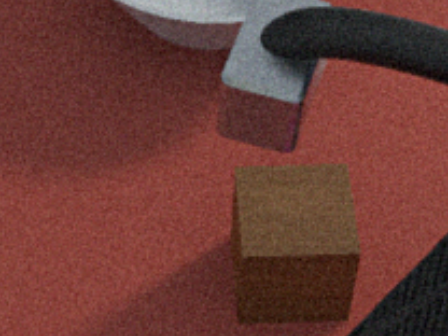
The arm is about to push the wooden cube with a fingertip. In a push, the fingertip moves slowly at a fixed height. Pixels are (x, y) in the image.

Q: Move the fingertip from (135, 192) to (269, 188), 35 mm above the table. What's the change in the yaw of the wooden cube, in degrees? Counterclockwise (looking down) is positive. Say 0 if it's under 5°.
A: -38
